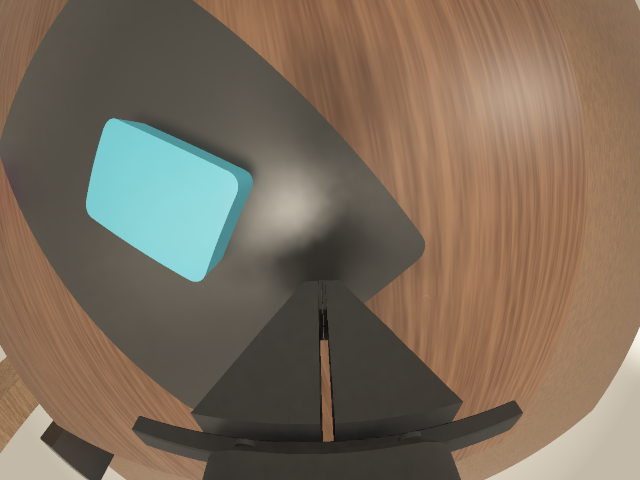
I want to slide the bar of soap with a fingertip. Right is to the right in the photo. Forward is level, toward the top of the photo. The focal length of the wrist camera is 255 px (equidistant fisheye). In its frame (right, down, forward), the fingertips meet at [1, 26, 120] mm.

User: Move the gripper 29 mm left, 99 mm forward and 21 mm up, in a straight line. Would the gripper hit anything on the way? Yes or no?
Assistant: No

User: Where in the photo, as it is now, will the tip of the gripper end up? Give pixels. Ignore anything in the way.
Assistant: [242, 62]

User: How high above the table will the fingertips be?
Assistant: 28 mm

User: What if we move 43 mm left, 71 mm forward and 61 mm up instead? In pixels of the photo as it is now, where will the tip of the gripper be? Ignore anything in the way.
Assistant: [130, 127]

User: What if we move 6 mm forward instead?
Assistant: [322, 283]
